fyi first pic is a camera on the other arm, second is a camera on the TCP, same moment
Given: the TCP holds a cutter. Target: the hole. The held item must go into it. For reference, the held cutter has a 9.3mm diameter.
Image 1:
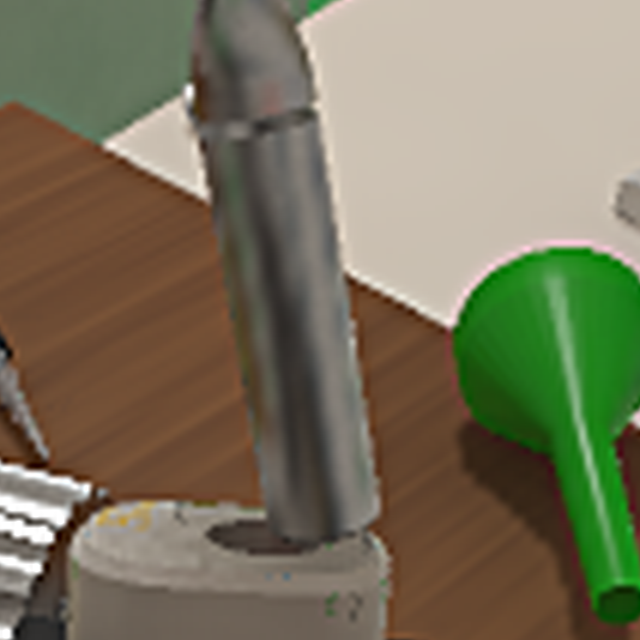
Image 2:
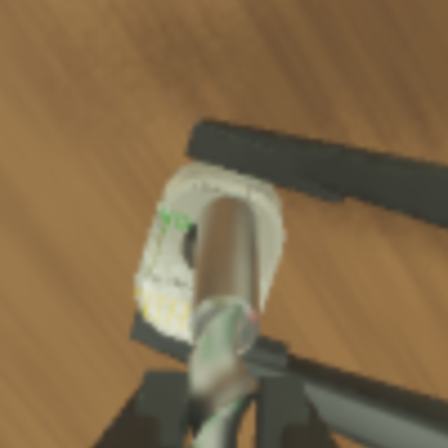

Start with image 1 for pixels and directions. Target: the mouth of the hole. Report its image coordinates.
[264, 537]

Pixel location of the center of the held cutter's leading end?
[325, 527]

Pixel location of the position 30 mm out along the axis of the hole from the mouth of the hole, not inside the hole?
[291, 168]

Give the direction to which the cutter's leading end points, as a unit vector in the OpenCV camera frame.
[0.19, 0.90, 0.40]

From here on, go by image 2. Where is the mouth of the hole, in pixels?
[212, 248]

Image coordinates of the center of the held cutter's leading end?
[227, 221]

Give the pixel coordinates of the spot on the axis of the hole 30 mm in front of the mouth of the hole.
[207, 294]

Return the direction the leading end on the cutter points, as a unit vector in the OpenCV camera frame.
[0.07, -0.51, 0.86]

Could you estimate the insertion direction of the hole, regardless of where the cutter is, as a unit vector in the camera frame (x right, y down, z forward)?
[0.08, -0.29, 0.96]

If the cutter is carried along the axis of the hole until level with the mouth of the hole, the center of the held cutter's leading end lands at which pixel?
[228, 219]

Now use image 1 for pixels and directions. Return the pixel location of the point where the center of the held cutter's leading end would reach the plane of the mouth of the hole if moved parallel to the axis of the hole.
[324, 544]

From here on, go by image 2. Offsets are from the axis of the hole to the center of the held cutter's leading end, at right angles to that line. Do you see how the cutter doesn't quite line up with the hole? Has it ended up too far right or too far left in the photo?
It's ended up too far right.

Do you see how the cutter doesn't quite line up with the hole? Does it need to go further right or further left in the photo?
It needs to go further left.

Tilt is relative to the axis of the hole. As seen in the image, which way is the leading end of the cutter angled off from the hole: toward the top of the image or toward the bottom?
top

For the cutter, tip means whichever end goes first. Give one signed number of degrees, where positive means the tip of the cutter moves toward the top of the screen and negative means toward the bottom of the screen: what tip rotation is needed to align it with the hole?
-14

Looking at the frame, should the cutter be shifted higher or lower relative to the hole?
Lower

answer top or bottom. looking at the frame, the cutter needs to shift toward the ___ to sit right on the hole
bottom
